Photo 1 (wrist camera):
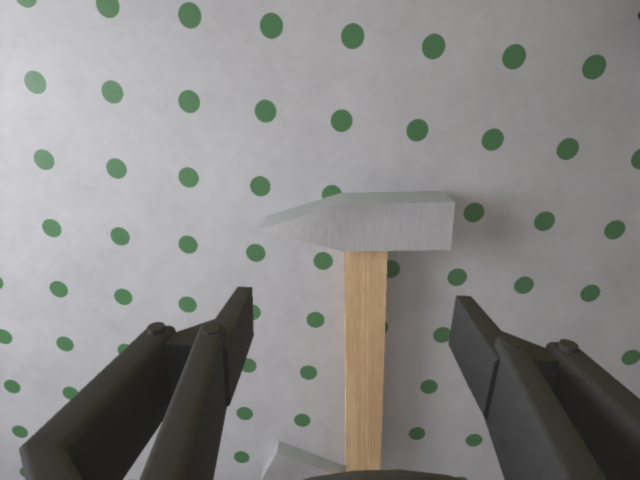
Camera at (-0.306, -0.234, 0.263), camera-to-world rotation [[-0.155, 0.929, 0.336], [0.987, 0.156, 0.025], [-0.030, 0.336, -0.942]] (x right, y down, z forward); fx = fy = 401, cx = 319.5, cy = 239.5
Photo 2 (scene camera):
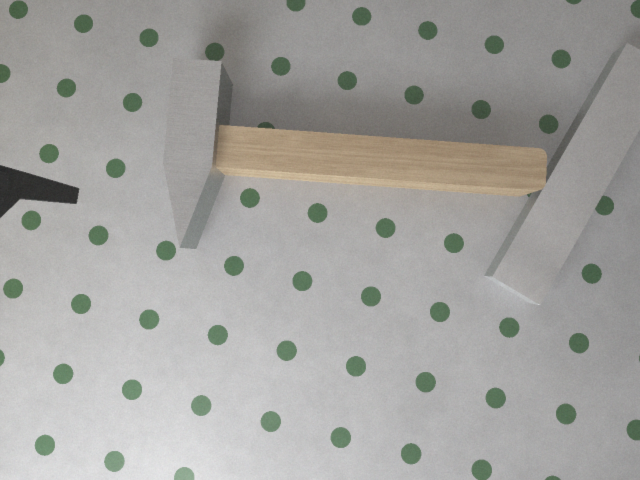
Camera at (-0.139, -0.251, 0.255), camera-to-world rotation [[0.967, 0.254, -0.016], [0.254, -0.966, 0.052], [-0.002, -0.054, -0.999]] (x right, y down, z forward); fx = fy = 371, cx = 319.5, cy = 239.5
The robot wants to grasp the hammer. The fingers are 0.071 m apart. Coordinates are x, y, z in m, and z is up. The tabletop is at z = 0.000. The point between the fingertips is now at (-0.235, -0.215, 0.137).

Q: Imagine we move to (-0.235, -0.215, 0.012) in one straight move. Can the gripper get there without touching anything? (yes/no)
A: no
